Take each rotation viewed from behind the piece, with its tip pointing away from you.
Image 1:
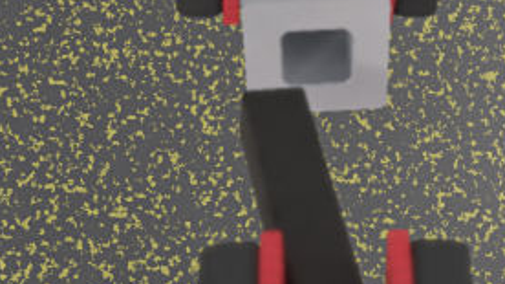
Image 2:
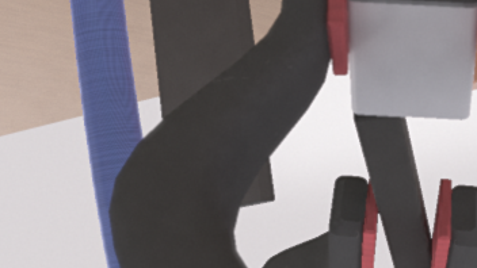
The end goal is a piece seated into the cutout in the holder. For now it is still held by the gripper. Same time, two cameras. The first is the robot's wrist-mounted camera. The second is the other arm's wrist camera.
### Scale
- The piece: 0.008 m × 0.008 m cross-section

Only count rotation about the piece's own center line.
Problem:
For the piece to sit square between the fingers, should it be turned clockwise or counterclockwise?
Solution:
counterclockwise
